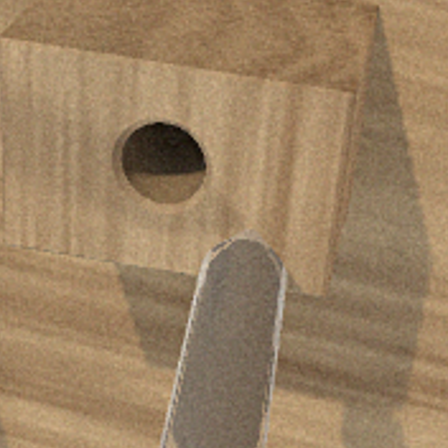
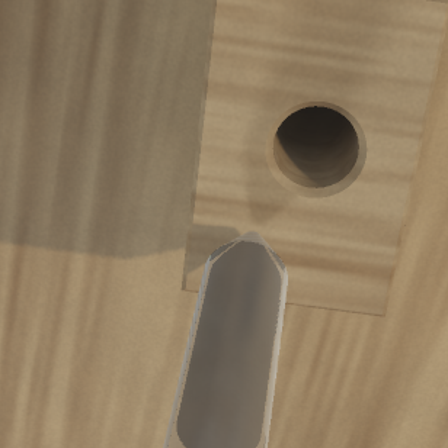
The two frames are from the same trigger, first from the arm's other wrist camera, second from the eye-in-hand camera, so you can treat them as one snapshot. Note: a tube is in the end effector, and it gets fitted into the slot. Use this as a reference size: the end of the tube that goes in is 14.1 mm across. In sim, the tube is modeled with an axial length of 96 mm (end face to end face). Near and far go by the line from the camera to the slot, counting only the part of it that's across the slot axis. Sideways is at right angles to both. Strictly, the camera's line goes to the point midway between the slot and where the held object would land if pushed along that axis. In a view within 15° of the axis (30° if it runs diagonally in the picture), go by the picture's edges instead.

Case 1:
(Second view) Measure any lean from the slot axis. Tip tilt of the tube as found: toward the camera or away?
As found, the tip is tilted 4.4° toward the camera.

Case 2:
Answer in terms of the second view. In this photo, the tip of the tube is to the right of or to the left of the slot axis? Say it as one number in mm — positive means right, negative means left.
-10.6

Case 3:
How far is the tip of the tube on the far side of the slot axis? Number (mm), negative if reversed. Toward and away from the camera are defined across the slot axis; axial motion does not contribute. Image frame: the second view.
15.2

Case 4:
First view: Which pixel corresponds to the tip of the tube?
(250, 237)

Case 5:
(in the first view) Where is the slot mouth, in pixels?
(161, 167)

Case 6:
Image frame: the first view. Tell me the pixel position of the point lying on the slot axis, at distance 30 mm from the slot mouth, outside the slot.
(117, 247)

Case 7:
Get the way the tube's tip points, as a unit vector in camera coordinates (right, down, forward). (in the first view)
[0.06, -0.62, 0.78]

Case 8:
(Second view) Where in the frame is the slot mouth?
(316, 150)

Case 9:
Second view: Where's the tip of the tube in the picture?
(252, 239)

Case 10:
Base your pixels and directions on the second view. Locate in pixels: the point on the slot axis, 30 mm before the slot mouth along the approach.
(318, 225)

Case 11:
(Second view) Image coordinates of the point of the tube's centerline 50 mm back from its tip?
(221, 415)

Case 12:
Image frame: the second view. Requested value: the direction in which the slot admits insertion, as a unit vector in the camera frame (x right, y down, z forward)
[-0.01, -0.56, 0.83]

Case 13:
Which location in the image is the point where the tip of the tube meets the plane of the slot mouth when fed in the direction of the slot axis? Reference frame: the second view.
(252, 231)

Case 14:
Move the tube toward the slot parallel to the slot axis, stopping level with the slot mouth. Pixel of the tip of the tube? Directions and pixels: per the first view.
(253, 229)

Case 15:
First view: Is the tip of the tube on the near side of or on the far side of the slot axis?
Far side
